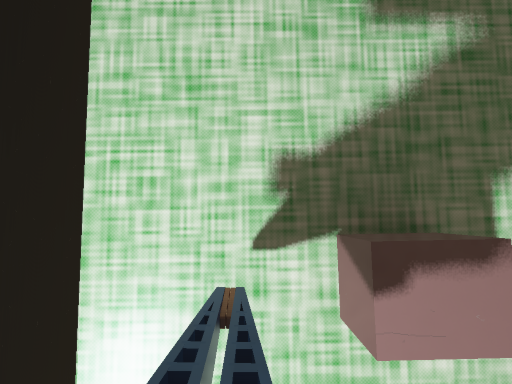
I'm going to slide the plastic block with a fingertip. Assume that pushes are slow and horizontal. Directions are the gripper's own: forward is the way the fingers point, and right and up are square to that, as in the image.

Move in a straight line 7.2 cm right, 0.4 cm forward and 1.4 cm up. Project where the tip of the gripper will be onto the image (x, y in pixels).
[389, 260]

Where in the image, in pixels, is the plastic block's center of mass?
[412, 284]

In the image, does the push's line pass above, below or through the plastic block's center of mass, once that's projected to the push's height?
Above it

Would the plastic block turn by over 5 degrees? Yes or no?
Yes
